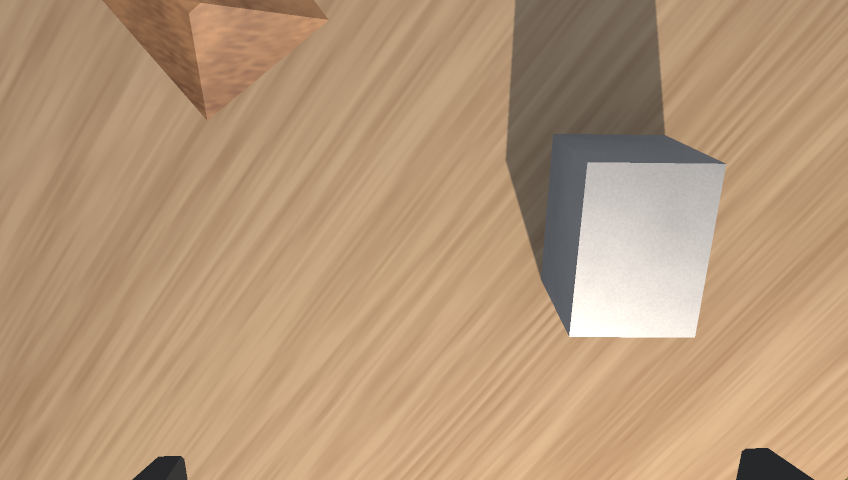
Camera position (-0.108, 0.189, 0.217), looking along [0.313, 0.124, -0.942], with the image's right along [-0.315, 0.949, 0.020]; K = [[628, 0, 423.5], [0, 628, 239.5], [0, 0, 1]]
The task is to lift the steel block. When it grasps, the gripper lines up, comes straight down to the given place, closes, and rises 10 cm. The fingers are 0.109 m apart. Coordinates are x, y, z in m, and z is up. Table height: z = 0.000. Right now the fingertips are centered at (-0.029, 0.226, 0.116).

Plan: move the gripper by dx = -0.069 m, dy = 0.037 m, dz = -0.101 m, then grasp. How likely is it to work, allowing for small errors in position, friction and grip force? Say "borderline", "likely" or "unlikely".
borderline

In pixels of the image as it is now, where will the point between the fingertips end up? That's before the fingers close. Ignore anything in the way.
(619, 121)

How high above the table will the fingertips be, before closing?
0.015 m

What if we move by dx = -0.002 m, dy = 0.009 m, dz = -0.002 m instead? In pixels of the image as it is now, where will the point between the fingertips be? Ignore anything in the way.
(508, 470)

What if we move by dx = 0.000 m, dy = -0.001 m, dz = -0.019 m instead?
(455, 417)

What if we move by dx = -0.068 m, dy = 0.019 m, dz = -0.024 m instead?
(653, 156)

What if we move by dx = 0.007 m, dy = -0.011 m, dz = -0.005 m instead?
(401, 474)

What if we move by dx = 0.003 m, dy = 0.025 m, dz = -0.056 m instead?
(528, 371)
